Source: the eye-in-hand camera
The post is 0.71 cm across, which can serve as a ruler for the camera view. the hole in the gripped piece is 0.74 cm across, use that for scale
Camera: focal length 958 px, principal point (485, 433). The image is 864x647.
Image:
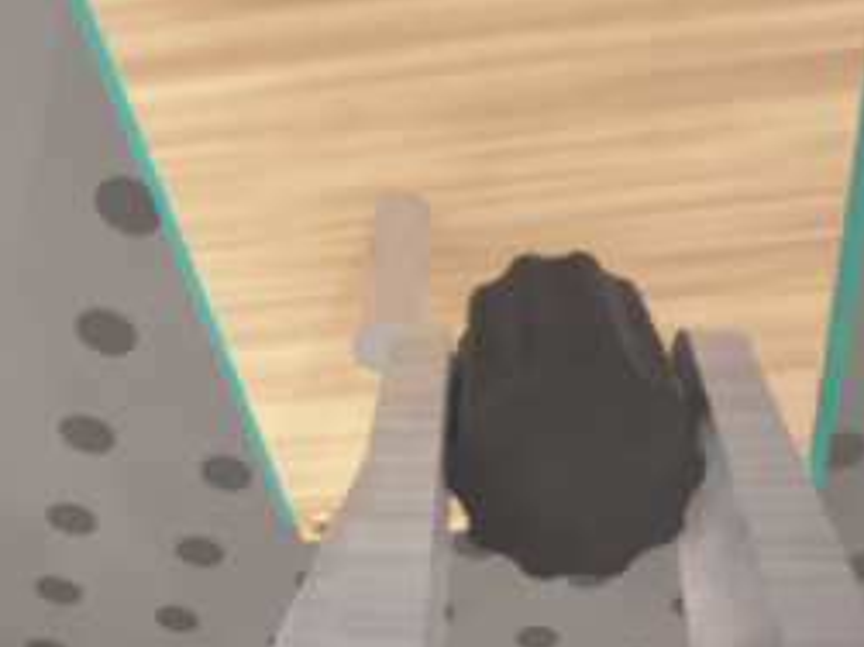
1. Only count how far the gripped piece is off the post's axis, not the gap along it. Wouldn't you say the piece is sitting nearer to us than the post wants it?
Yes
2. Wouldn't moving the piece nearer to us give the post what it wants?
No
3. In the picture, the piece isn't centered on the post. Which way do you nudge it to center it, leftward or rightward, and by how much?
Leftward, 15.3 mm
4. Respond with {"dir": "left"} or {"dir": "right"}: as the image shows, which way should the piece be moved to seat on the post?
{"dir": "left"}
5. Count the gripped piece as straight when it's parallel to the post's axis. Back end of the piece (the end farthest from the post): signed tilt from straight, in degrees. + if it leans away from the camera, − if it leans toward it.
-18°
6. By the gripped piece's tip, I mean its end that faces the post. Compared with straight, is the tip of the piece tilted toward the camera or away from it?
The tip is tilted 18° away from the camera.
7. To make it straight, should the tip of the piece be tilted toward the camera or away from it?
The tip should be tilted 18° toward the camera.
